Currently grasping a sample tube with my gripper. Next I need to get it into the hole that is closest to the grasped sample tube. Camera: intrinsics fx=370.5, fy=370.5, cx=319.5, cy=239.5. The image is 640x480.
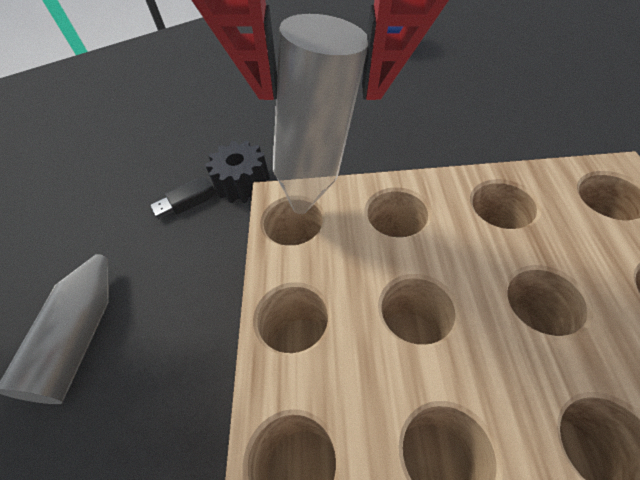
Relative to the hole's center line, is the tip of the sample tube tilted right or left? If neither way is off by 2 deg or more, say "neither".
left
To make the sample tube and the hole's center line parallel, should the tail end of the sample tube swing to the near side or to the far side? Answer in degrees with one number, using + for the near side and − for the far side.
0
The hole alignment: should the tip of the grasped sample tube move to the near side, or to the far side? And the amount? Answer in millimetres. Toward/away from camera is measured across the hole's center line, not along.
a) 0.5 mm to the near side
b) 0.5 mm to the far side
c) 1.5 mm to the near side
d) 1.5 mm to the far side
c
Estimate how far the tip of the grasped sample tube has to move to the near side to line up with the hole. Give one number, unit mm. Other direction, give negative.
1.5
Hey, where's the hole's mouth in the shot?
[292, 219]
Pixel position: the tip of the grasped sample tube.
[300, 208]
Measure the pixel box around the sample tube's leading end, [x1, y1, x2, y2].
[292, 203, 307, 214]
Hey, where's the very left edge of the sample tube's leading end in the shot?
[292, 209]
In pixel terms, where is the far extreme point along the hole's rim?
[288, 198]
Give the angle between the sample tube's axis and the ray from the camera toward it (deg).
43 deg
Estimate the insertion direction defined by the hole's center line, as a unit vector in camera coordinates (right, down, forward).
[0.07, 0.59, 0.81]
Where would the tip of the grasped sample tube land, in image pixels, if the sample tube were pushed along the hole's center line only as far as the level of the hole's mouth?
[301, 215]
